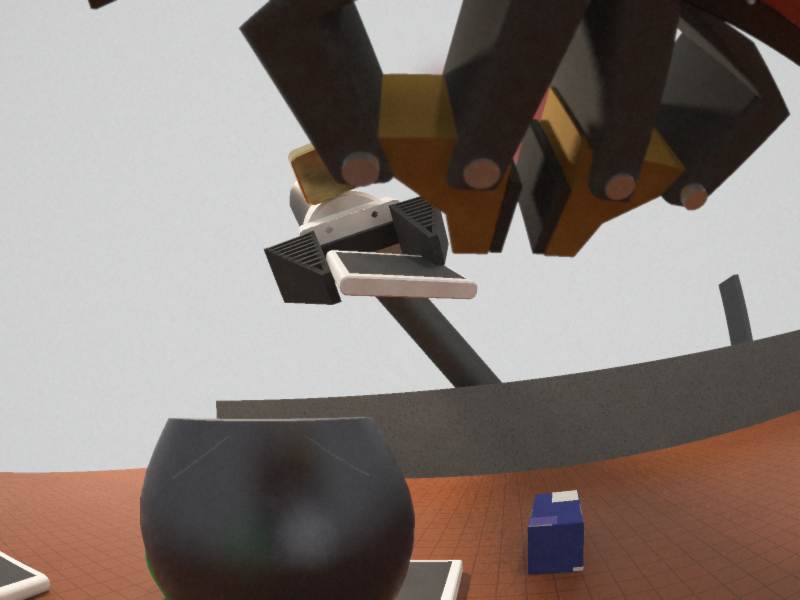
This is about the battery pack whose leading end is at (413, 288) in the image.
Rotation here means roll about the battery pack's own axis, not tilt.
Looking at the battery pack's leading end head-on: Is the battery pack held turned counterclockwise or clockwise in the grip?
clockwise

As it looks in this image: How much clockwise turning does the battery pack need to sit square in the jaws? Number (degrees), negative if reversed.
-23

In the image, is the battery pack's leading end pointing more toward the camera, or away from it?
toward
